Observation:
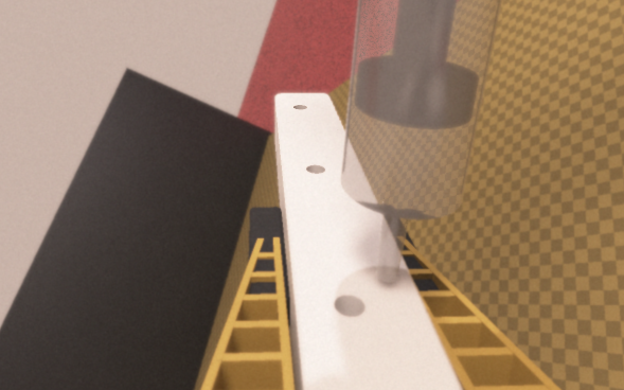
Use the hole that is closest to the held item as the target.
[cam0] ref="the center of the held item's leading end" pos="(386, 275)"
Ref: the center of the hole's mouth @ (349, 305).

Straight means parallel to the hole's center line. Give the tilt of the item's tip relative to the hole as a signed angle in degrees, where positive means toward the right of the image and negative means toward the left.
-2°
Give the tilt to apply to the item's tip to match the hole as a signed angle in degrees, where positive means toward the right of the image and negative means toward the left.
+2°
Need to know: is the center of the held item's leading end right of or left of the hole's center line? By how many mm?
6 mm right
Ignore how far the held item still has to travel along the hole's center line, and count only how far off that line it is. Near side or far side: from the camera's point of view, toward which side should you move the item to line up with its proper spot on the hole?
Near side
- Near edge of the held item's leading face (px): (386, 282)
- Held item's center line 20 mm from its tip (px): (401, 176)
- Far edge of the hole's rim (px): (350, 295)
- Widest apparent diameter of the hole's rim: 32 px
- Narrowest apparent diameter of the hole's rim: 21 px
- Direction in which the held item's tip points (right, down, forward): [-0.04, 0.94, 0.35]
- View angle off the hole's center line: 49°
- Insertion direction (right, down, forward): [0.00, 0.95, 0.32]
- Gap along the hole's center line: 2 mm
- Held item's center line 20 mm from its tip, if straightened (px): (395, 175)
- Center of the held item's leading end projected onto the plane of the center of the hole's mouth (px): (385, 284)
